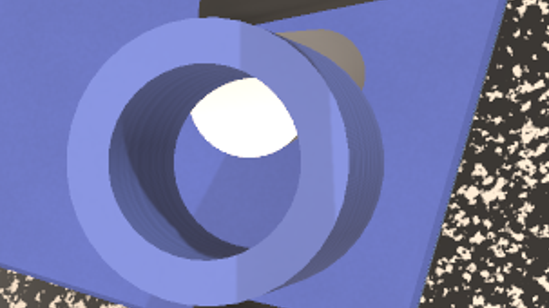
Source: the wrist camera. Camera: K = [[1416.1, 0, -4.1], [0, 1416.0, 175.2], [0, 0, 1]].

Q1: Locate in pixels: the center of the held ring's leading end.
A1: [256, 162]
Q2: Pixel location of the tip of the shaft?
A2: [248, 96]
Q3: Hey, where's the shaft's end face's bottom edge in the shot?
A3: [247, 157]
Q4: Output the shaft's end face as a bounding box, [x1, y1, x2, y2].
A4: [189, 36, 309, 156]
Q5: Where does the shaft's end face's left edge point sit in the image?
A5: [188, 95]
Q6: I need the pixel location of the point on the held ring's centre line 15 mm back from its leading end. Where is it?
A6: [220, 162]
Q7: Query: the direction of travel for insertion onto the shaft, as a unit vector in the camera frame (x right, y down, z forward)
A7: [0.34, -0.11, 0.93]
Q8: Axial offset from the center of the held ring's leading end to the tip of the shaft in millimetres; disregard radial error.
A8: Can't tell exactly from nearly end-on: roughly 0 to 16 mm. A side view would help.
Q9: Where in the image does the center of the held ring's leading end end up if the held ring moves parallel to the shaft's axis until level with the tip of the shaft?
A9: [273, 152]
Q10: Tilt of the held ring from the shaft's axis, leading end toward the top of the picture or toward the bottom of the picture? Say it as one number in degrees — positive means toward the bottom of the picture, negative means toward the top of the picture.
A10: 6
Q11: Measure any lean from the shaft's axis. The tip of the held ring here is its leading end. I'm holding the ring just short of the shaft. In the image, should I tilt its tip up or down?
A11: Up
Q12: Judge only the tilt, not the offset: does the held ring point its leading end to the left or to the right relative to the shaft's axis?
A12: Right
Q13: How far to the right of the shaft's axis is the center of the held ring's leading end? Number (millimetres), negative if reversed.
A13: 2.9
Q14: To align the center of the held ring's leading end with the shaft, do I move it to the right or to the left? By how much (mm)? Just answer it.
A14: 2.9 mm left
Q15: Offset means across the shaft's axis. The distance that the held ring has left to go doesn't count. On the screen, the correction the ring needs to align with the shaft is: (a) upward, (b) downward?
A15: (a) upward
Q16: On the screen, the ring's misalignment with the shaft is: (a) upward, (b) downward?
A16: (b) downward
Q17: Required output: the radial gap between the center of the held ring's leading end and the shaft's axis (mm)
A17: 6.7
